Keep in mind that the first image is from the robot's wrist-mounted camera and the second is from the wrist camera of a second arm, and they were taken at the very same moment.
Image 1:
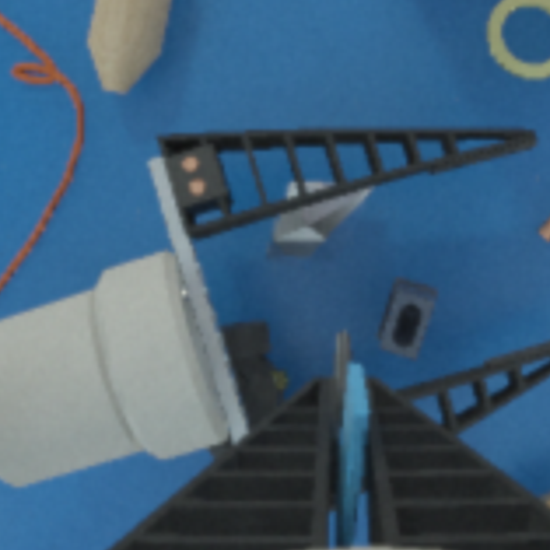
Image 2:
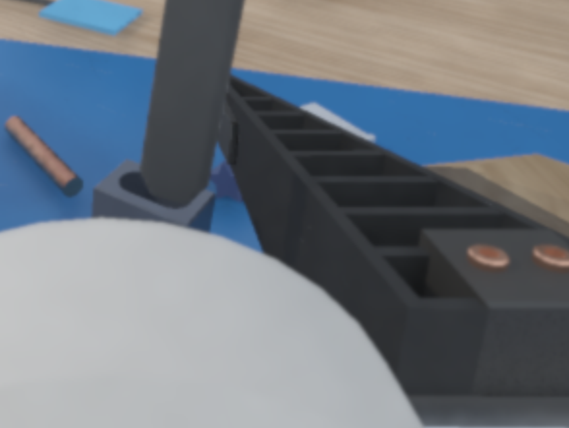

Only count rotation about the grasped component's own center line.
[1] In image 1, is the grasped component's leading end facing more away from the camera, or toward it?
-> Away
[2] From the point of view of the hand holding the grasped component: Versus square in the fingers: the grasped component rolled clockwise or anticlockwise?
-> Clockwise
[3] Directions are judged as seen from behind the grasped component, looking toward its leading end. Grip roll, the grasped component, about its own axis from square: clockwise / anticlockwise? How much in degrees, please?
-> Clockwise, 6°
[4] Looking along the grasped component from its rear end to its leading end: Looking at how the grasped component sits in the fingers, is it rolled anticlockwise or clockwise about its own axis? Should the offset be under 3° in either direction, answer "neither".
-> Clockwise
